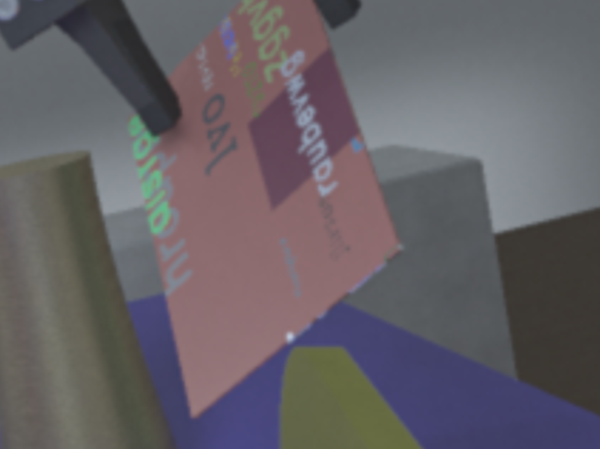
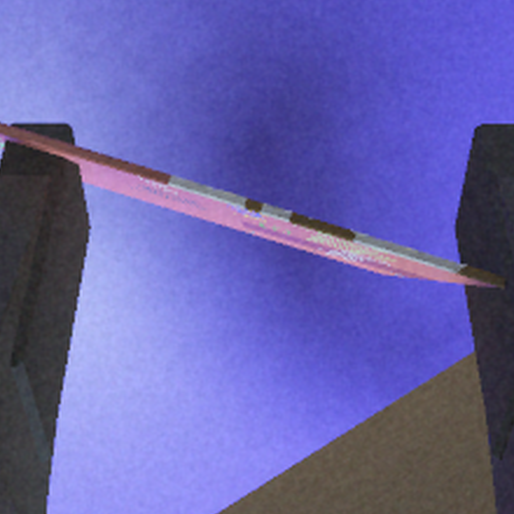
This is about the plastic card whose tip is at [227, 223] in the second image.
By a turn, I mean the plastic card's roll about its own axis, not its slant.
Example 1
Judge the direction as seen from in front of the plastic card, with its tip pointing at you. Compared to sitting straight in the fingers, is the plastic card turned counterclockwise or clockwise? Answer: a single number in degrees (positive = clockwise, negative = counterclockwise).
-17
